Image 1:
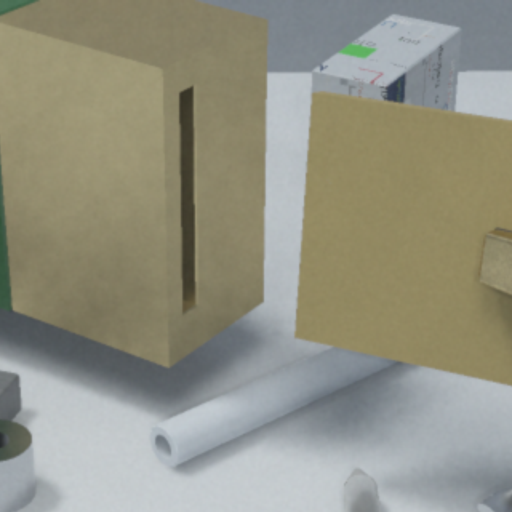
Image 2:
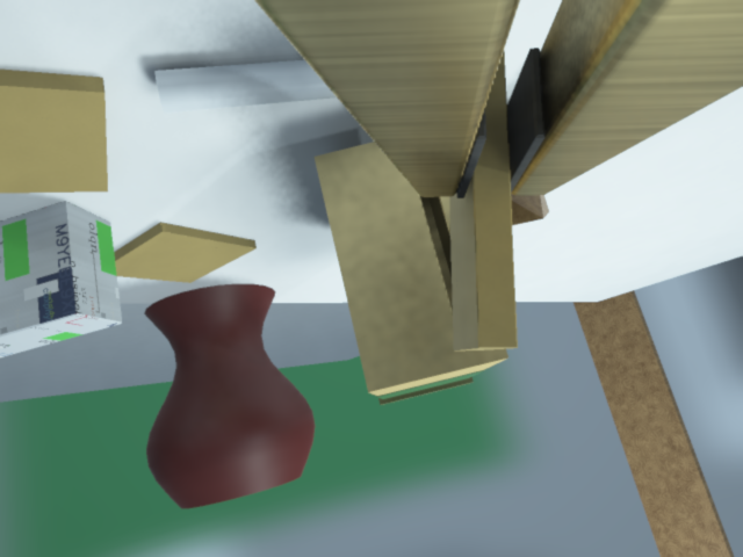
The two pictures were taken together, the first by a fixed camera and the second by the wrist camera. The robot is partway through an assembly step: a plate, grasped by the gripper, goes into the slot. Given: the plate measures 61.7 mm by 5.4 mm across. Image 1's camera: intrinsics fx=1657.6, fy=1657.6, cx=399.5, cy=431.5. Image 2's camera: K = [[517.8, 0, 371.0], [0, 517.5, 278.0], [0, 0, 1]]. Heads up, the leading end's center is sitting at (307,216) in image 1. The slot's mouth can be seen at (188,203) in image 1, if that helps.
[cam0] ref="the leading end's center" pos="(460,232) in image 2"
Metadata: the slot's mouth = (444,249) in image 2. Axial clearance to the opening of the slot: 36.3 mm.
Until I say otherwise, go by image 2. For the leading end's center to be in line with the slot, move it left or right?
left

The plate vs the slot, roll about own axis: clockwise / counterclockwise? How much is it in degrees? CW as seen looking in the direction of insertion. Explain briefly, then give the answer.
Across its leading end, its midline runs from (450,233) to (471,232)
Matched to the slot, that would run from (450,235) to (470,230)
So it's rolled about 14° clockwise
Final answer: clockwise, 14 degrees

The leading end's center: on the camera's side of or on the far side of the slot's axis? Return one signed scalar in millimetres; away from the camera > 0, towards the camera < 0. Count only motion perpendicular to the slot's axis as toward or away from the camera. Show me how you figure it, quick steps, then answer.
Image 2: leading end at (460,232), slot at (444,249)
Image 1: leading end at (307,216), slot at (188,203)
Let g be the gap along the axis, d the offset away from image 2's camera, and s the offset to the right in image 2
s ≈ 3.3 mm
In image 2 it looks 5.2 mm out along the axis: 0.3 g + 0.95 d - 0.03 s = 5.2
In image 1 it looks 28.9 mm out along the axis: 0.84 g - 0.54 s = 28.9
Solving: g = 36.5 mm, d = -6.0 mm
Final answer: -6.0

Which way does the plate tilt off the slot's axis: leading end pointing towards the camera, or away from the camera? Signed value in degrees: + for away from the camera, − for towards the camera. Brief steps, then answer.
If it were straight, the plate would be seen about 20° from end-on
It's seen about 14° from end-on
Its rear end leans 20 - 14 = 6° towards the camera, so its leading end points away from the camera
Final answer: +6
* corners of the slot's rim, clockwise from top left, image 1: (180,93), (194,86), (197,304), (183,313)
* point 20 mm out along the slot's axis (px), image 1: (252,224)
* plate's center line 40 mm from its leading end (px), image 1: (452,244)
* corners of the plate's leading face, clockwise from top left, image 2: (447,122), (467,121), (474,350), (453,350)
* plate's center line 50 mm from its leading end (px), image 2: (481,164)
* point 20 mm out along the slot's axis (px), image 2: (449,229)
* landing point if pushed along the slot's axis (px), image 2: (449,268)
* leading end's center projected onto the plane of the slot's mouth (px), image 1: (189,179)
